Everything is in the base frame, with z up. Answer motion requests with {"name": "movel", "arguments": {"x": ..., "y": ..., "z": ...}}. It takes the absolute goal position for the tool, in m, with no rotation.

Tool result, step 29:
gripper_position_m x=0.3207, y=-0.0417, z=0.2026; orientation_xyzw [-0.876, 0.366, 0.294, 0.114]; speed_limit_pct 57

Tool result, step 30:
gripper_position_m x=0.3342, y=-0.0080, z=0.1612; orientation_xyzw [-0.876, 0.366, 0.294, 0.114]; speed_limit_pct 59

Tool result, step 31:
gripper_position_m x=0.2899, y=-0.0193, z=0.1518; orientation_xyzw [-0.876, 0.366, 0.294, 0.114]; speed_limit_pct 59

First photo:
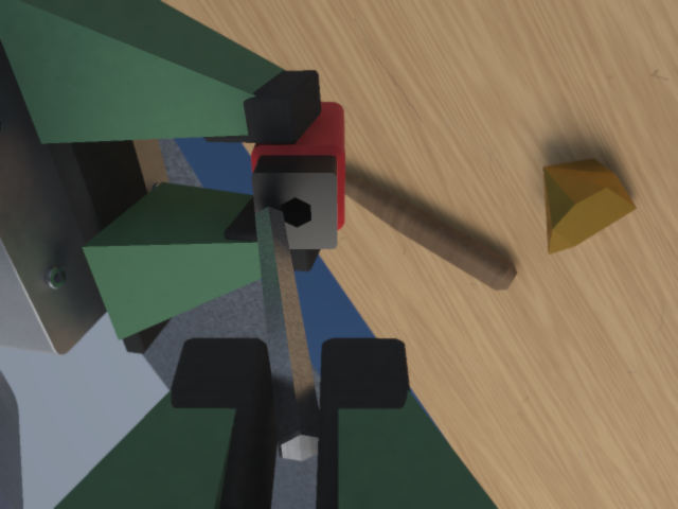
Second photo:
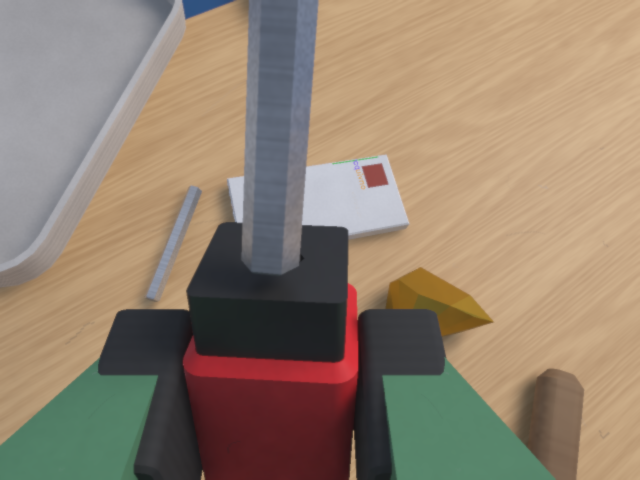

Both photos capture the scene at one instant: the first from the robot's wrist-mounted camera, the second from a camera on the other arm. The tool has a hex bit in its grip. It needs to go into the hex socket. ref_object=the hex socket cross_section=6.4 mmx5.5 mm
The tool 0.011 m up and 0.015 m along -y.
{"name": "movel", "arguments": {"x": 0.2899, "y": -0.0343, "z": 0.1628}}
